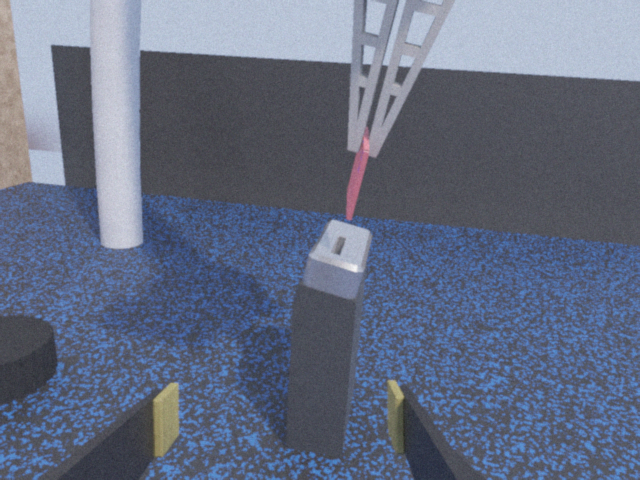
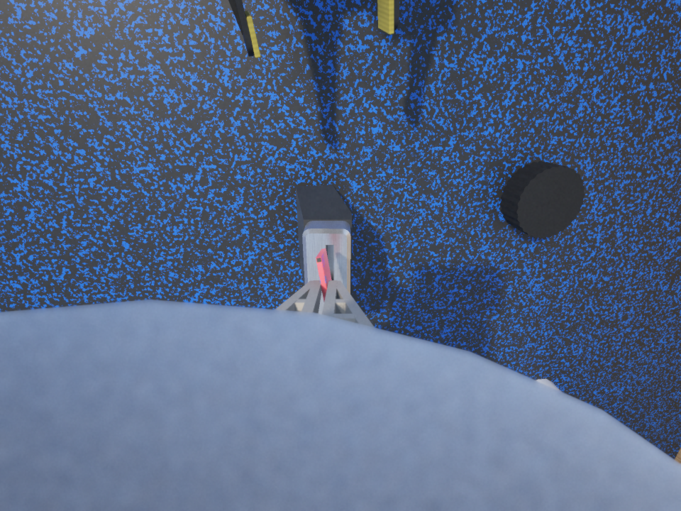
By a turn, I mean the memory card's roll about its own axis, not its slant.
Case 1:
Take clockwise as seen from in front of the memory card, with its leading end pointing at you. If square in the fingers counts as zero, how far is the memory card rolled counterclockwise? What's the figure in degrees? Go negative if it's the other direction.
-10
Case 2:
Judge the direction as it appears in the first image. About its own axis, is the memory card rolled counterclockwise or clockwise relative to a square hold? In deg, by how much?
counterclockwise, 10°
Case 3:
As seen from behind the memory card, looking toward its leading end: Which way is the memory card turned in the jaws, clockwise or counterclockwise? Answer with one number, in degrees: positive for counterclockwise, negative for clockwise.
10
